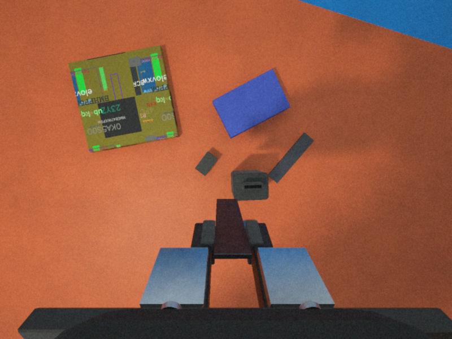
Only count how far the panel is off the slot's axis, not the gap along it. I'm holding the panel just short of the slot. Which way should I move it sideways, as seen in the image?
Right.
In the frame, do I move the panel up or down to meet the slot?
up
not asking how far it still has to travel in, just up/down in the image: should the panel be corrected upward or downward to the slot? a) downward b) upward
b
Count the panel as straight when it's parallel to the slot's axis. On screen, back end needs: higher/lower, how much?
Higher, 6°
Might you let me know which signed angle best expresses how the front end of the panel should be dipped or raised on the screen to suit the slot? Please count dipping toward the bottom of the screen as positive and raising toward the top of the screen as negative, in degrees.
+6°
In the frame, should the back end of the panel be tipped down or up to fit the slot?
up
